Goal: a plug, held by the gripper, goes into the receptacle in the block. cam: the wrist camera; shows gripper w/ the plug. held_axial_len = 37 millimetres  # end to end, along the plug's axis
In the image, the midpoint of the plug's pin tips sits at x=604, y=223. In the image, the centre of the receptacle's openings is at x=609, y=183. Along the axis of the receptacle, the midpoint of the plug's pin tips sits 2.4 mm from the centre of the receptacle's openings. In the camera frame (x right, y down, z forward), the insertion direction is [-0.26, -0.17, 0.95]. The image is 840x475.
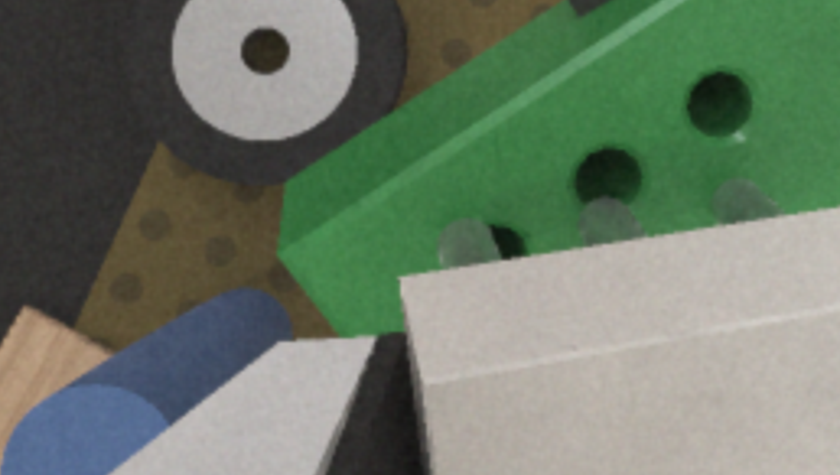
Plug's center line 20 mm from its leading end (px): x=663, y=313
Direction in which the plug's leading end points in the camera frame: [-0.29, -0.20, 0.94]
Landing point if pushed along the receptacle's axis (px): x=599, y=214
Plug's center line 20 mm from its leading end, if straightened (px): x=654, y=308
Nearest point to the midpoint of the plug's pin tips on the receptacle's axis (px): x=615, y=190

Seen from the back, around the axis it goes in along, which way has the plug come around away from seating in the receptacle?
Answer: Clockwise

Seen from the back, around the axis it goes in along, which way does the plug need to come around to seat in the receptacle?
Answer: Counterclockwise

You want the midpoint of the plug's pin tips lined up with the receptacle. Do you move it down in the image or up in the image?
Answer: Up

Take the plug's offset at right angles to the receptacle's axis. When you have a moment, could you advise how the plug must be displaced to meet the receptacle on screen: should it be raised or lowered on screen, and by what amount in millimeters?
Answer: Raised, 2.8 mm

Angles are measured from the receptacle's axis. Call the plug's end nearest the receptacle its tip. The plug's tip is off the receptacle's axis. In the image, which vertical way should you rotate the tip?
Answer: Down

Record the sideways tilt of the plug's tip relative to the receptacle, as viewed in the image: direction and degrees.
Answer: Left, 2°
